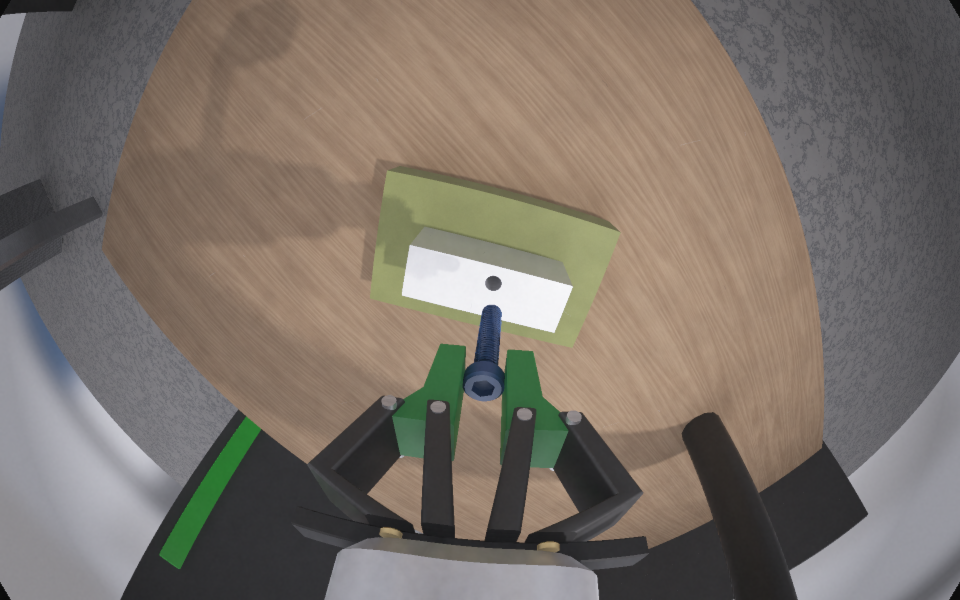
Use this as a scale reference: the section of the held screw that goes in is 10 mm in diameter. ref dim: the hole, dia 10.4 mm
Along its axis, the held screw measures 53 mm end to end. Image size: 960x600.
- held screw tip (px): (491, 312)
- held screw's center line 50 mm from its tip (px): (483, 383)
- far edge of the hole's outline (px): (492, 291)
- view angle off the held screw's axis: 31.9°
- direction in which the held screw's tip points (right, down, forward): [0.09, -0.49, 0.86]
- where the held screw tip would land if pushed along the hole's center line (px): (494, 276)
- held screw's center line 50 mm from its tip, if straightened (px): (487, 378)

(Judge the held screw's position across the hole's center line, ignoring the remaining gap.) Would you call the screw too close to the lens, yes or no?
Yes

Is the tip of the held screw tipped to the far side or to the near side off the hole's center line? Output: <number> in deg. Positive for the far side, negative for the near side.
-2.6
